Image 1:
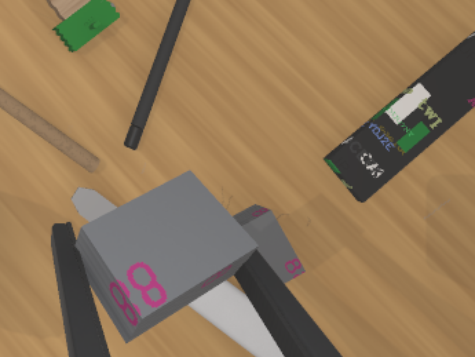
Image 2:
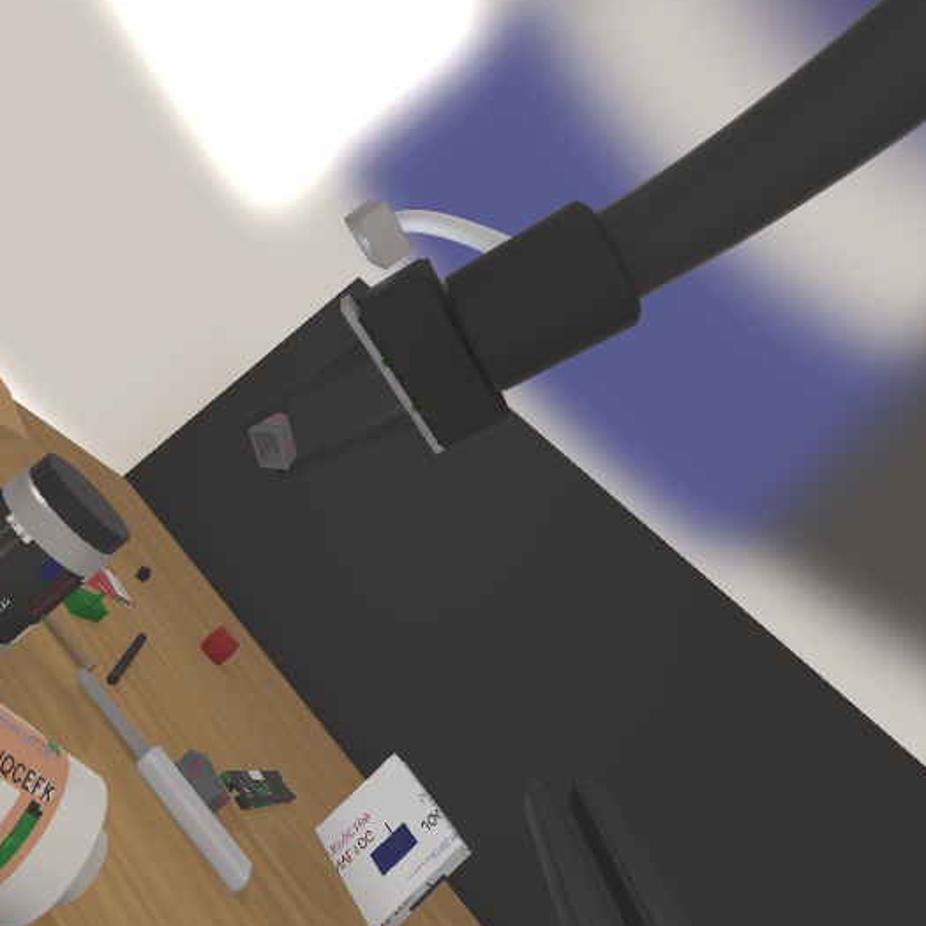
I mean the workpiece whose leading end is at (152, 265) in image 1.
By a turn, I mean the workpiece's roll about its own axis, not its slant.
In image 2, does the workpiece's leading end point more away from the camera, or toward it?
Toward
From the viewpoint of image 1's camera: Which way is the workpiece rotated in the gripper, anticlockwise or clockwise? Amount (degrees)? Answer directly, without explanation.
Anticlockwise, 25.0°
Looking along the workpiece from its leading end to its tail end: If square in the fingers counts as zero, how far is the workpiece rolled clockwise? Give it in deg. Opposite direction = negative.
25.0
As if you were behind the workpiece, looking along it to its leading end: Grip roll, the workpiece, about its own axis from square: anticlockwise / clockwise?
Anticlockwise
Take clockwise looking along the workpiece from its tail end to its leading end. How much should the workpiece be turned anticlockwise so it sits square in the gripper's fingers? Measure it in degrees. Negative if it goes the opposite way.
-25.0
